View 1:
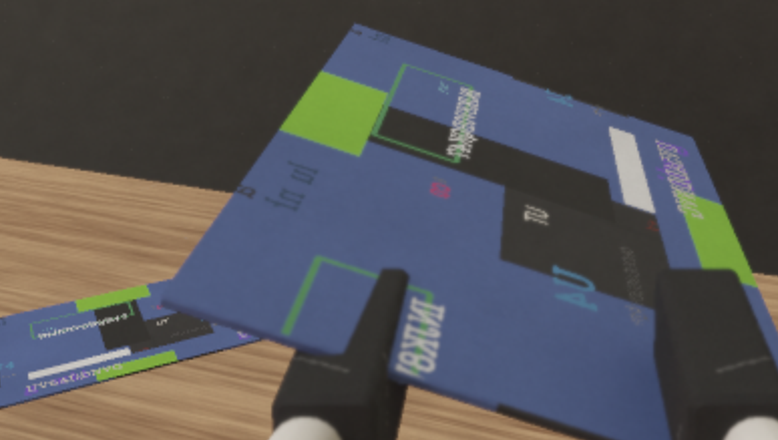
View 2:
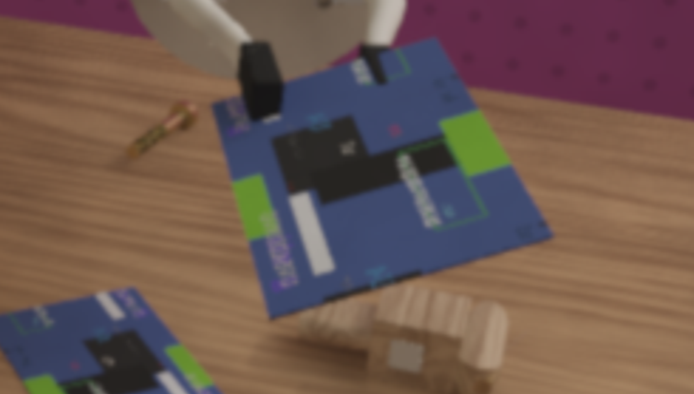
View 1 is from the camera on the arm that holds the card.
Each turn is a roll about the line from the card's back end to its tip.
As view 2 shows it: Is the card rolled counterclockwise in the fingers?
yes

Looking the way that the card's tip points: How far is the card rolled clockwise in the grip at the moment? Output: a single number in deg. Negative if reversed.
19

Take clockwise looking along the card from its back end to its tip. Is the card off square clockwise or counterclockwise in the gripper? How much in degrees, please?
clockwise, 19 deg

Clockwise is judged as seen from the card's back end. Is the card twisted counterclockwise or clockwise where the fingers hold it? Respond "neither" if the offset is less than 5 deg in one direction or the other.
clockwise
